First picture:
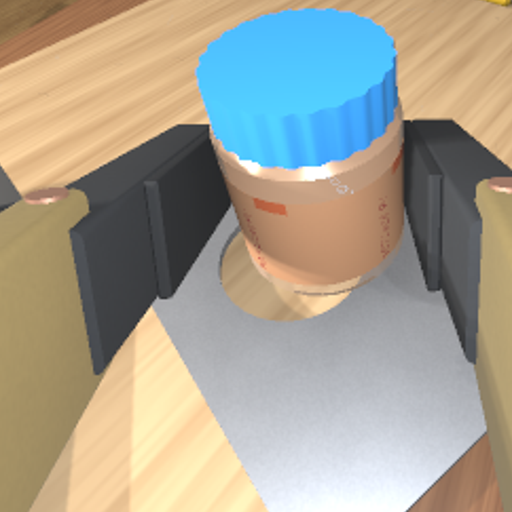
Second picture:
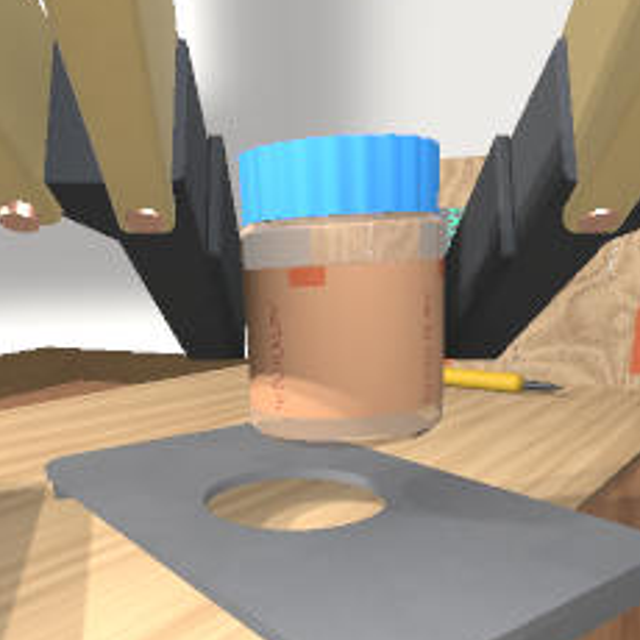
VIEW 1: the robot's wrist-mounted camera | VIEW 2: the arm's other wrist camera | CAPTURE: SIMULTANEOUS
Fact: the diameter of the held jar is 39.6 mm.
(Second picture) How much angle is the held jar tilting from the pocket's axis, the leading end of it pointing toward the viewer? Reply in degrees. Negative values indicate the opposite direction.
0
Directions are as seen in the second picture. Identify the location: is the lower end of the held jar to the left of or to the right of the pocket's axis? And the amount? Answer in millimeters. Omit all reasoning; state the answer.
Right, 11.3 mm
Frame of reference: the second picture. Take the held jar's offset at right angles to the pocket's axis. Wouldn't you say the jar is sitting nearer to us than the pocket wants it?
Yes
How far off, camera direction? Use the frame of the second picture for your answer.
6.3 mm too close to the camera.
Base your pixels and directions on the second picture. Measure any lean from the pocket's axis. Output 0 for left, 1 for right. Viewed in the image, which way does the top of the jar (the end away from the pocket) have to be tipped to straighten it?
1
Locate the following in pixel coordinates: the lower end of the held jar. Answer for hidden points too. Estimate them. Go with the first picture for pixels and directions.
(326, 233)
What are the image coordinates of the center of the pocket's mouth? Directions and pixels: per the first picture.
(292, 255)
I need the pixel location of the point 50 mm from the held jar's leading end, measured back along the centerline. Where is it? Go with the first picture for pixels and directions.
(298, 68)
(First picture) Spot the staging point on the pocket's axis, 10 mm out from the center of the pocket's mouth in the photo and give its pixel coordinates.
(288, 233)
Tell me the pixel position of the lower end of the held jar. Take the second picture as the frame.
(347, 426)
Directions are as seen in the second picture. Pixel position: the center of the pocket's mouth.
(296, 495)
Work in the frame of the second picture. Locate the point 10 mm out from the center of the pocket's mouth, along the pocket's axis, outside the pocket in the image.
(295, 452)
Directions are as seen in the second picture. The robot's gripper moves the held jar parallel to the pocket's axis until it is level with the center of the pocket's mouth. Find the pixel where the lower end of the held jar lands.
(346, 504)
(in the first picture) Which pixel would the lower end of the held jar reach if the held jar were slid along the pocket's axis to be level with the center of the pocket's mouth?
(331, 273)
